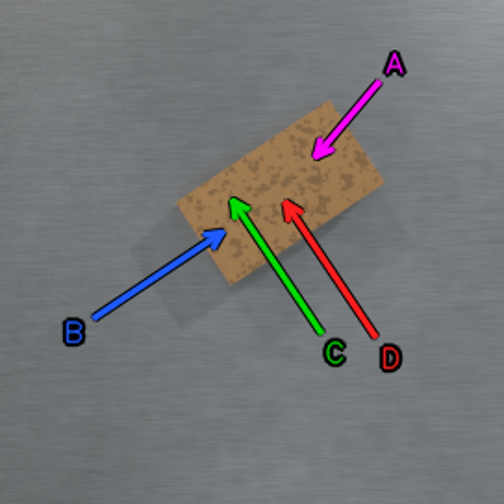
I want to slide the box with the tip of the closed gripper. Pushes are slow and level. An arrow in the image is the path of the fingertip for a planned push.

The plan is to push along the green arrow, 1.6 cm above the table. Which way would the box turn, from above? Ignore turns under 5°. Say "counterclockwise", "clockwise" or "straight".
clockwise
